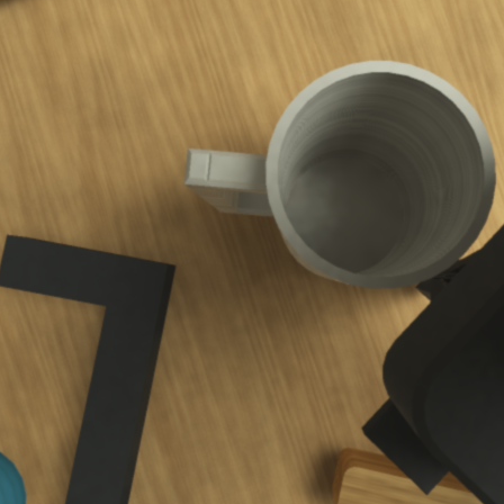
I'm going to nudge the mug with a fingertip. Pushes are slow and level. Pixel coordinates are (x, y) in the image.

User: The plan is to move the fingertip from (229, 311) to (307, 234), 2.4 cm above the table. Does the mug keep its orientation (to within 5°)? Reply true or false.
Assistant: true
